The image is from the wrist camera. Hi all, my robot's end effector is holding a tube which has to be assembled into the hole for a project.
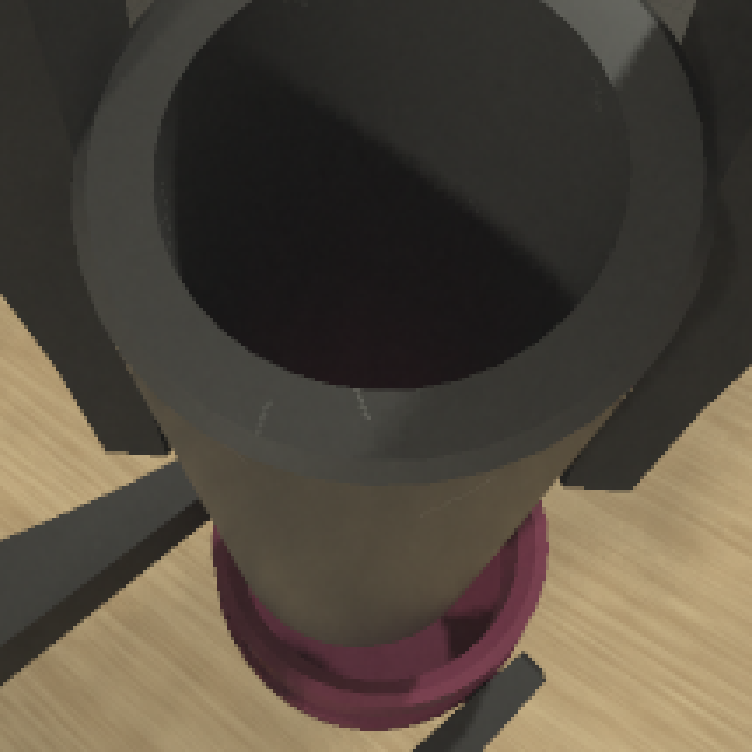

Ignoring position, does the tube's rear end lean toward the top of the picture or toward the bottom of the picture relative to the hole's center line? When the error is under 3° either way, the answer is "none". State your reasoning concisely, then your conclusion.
Tip at (356, 521)
50 mm back along its center line: (367, 394)
If it were straight, that would be at (367, 371)
The difference has a component of 22.7 px toward the bottom of the picture
At about 11.52 px/mm, that's 22.7 / 11.52 = 2.0 mm
Its rear end leans asin(2.0 / 50) = 2° that way, so its tip points toward the top of the picture
So: none
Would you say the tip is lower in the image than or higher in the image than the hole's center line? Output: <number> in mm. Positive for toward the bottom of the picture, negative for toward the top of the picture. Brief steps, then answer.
Tip at (356, 521), hole at (377, 538)
Gap along the axis ≈ 9.2 mm
Pushed straight in, it lands at (355, 537)
Its miss has a component of 1.6 px toward the top of the picture
Scale that way ≈ 7.18 px/mm
Offset = 1.6 / 7.18 = 0.2 mm
So: -0.2
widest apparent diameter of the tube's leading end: 253 px
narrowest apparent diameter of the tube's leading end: 245 px
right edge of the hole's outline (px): (520, 535)
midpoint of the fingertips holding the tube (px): (365, 419)
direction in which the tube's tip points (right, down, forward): [0.09, 0.19, 0.98]
